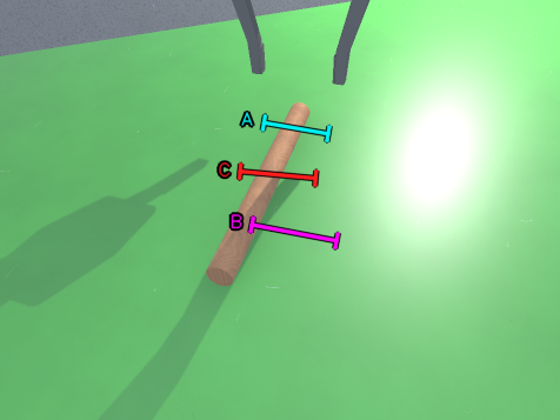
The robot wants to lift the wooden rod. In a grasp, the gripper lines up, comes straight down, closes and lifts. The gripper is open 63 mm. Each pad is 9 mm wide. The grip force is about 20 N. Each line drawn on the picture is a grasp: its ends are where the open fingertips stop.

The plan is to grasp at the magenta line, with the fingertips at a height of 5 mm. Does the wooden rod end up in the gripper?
No
